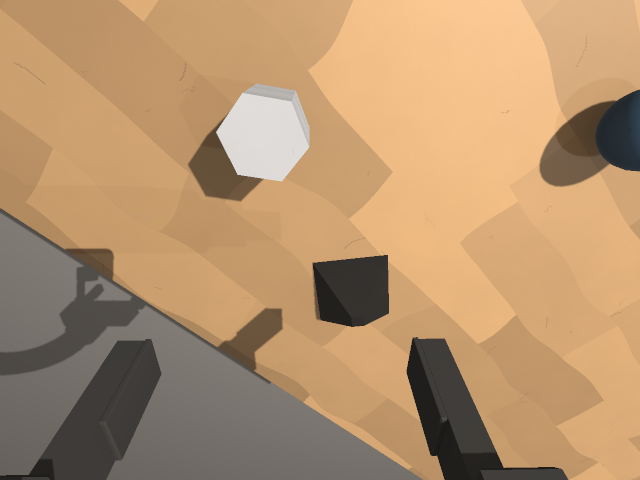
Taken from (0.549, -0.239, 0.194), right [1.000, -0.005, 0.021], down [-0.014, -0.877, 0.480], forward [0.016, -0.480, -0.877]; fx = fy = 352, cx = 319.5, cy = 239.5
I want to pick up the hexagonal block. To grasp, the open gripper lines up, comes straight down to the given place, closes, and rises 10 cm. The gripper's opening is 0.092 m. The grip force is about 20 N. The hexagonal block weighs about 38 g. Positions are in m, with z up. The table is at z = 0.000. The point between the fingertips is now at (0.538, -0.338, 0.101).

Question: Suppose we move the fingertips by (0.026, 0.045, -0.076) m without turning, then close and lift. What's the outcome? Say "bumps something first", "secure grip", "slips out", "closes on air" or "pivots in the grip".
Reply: bumps something first

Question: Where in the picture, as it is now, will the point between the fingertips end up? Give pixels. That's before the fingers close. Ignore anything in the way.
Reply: (341, 171)

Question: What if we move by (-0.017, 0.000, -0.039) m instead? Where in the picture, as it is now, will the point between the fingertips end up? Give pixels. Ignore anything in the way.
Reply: (252, 290)

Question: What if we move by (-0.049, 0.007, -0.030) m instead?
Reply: (173, 291)

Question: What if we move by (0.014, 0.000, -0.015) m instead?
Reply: (320, 326)
